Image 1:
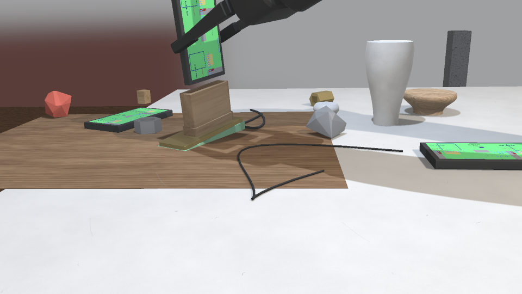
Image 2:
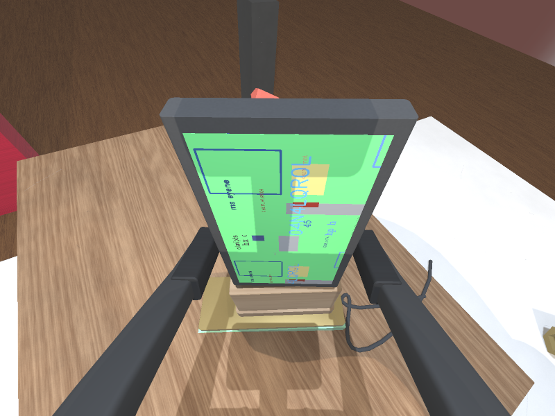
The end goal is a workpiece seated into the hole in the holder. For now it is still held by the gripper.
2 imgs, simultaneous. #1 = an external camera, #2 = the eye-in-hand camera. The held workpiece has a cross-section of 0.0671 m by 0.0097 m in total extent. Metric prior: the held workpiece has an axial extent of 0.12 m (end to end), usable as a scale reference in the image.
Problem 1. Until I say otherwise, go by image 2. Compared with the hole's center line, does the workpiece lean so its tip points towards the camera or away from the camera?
towards
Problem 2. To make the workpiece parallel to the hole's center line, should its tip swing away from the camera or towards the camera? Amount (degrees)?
away, 1.6°
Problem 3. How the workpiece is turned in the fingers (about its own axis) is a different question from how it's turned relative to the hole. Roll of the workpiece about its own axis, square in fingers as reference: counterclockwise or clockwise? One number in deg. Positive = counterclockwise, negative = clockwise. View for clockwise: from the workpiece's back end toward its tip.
0.0
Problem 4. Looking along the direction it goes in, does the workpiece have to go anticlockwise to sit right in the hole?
Yes
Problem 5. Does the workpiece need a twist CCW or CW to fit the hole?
It needs a 3.1° twist CCW.
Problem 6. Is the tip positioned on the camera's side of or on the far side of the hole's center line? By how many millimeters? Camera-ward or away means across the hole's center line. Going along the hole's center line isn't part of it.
camera's side, 3 mm
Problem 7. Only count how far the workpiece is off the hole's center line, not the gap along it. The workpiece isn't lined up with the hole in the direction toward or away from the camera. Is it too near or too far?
Too near
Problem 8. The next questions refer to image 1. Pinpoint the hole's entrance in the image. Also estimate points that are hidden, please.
(204, 86)
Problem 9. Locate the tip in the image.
(205, 79)
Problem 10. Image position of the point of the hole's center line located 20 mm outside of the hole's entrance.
(202, 71)
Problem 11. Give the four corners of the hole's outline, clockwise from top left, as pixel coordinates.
(183, 92), (217, 80), (224, 81), (190, 93)
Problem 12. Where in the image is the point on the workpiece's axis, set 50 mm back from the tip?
(200, 39)
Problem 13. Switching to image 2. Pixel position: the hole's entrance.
(285, 279)
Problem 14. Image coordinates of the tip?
(285, 278)
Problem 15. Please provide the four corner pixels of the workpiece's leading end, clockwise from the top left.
(235, 270), (336, 272), (337, 287), (232, 285)
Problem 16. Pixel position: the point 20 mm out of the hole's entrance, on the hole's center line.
(285, 267)
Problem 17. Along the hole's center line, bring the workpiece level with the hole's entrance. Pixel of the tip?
(285, 284)
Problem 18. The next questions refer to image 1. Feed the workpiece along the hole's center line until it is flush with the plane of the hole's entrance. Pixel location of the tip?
(206, 87)
